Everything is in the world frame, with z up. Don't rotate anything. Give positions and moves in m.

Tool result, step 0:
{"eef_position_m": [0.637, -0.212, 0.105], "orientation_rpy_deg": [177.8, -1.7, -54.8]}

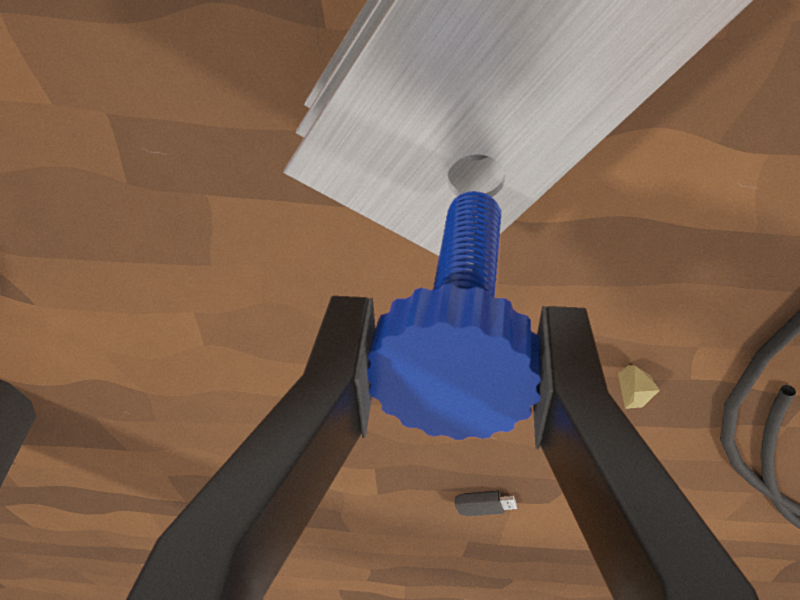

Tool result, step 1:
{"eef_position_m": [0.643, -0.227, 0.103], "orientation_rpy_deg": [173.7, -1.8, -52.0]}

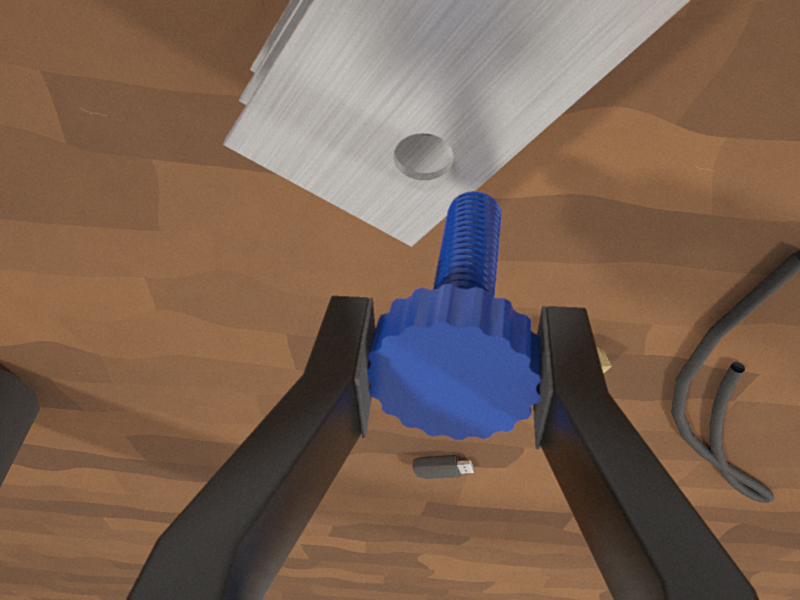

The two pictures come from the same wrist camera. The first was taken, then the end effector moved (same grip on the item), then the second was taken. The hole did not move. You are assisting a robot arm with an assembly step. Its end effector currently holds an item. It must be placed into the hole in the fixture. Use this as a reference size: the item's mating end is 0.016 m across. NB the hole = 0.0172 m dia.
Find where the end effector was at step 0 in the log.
[0.637, -0.212, 0.105]
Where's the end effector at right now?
[0.643, -0.227, 0.103]
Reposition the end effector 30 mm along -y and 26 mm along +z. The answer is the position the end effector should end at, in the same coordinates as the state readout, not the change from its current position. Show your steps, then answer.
Now at [0.643, -0.227, 0.103]
Move by [0.000, -0.030, 0.026]
x: 0.643 + 0.000 = 0.643
y: -0.227 - 0.030 = -0.257
z: 0.103 + 0.026 = 0.129
So: [0.643, -0.257, 0.129]
